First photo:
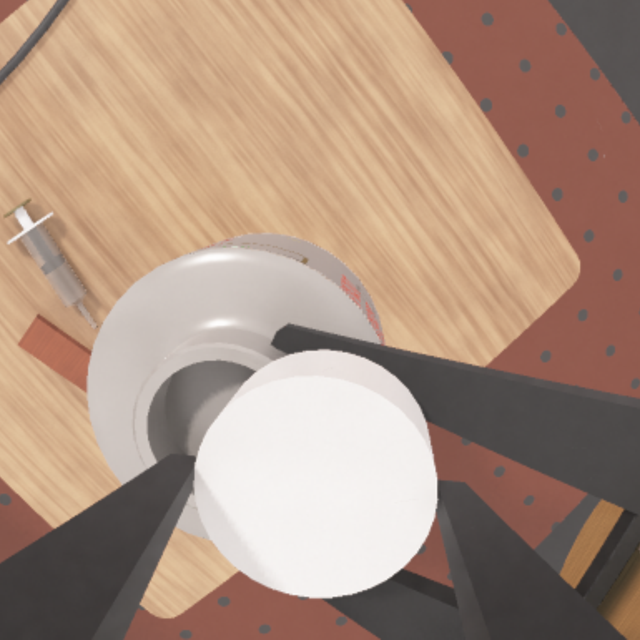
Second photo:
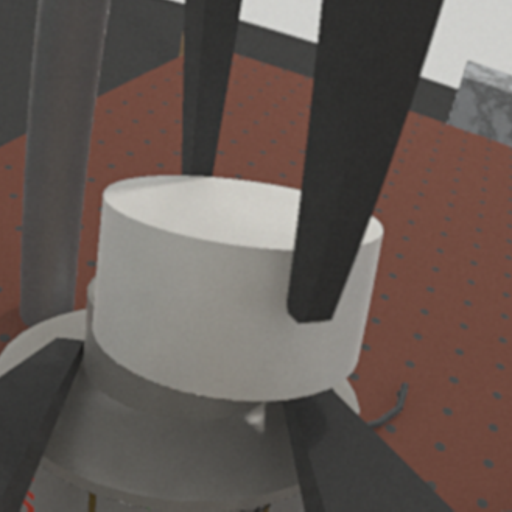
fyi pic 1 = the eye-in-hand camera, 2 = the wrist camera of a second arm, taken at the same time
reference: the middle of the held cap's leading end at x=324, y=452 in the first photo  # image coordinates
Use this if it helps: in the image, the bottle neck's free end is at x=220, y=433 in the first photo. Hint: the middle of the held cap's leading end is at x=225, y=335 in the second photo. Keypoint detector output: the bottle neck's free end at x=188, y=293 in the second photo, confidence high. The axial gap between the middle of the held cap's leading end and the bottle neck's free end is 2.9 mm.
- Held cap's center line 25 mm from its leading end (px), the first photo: x=314, y=491
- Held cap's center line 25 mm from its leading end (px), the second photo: x=242, y=215
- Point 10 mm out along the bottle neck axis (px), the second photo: x=193, y=254
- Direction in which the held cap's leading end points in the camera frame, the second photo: [-0.12, 0.98, 0.13]
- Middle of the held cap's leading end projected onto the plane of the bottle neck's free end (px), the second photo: x=224, y=348
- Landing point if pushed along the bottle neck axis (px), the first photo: x=324, y=448

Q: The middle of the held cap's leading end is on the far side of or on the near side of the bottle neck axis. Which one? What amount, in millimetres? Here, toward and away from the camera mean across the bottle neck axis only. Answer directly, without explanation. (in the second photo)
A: Near side, 25.3 mm

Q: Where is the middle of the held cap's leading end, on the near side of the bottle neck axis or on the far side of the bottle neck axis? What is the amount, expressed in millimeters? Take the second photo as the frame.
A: Near side, 25.3 mm

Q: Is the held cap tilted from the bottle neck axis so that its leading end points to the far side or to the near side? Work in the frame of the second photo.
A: Near side

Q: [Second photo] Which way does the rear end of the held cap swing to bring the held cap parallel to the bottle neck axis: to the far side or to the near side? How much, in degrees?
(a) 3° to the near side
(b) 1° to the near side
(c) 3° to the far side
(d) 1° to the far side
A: a
